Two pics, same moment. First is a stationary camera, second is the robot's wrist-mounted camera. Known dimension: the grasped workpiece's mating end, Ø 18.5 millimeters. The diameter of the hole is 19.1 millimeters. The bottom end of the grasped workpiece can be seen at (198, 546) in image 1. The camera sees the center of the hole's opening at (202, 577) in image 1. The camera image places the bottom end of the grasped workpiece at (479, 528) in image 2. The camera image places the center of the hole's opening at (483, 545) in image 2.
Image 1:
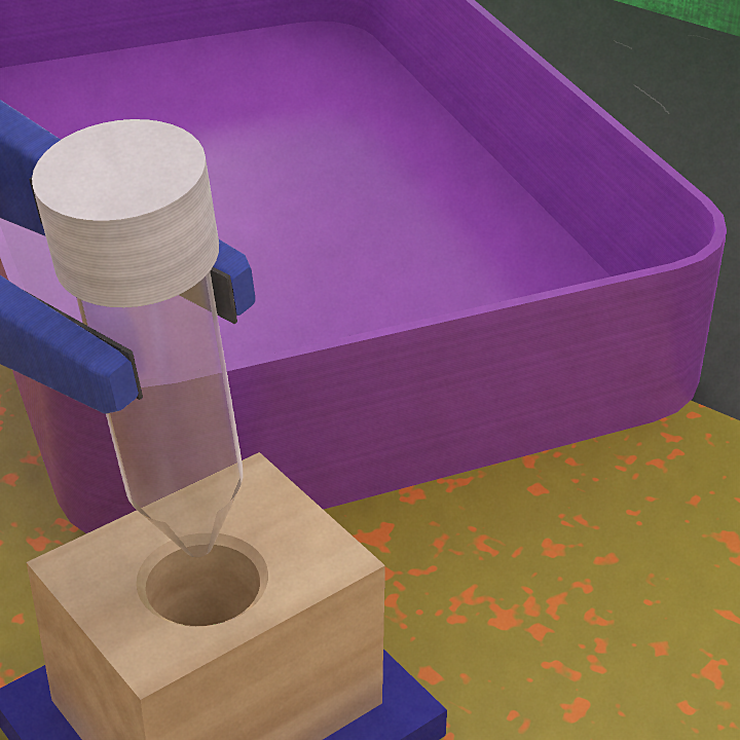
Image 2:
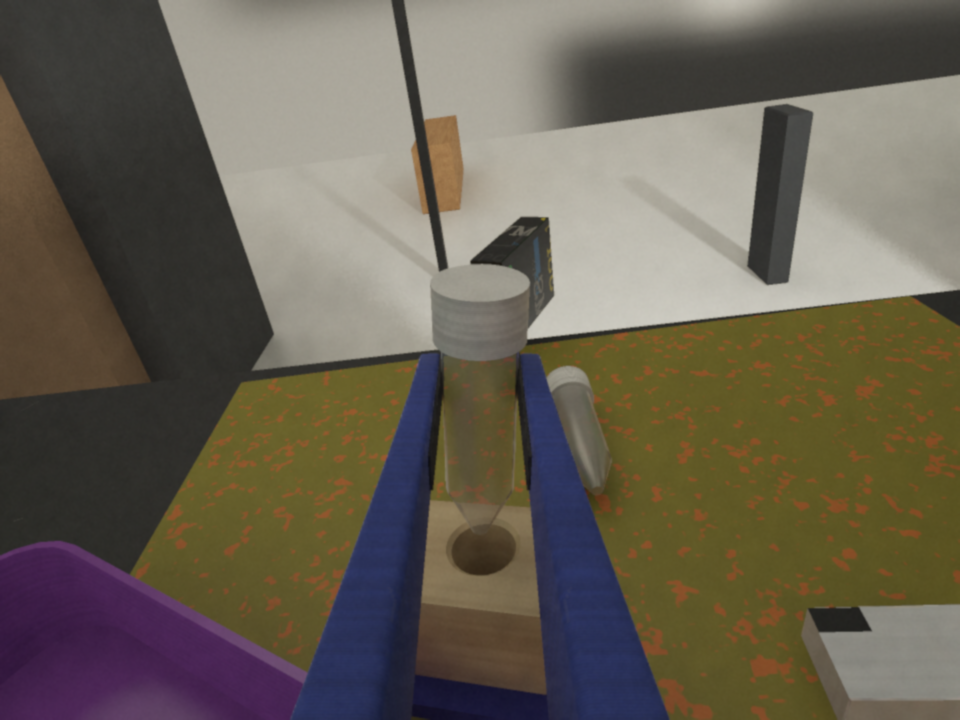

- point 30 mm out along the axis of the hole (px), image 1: (190, 438)
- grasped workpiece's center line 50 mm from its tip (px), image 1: (150, 316)
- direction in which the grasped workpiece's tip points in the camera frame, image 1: [0.05, 0.73, 0.68]
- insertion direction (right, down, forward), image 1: [-0.01, 0.80, 0.60]
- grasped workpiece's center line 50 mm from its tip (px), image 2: (479, 378)
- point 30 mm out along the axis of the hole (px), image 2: (468, 466)
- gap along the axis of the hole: 7 mm
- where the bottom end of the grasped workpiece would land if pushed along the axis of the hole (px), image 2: (483, 545)
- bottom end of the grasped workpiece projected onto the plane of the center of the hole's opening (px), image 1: (201, 577)
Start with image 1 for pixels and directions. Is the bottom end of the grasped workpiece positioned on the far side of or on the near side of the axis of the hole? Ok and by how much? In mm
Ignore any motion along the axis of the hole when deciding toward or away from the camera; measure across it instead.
0 mm
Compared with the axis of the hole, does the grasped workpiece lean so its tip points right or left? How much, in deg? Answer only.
right, 4.6°
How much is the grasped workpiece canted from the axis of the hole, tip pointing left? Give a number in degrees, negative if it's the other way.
-4.6
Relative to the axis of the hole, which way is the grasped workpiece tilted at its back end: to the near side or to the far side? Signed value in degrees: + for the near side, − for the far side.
5.9
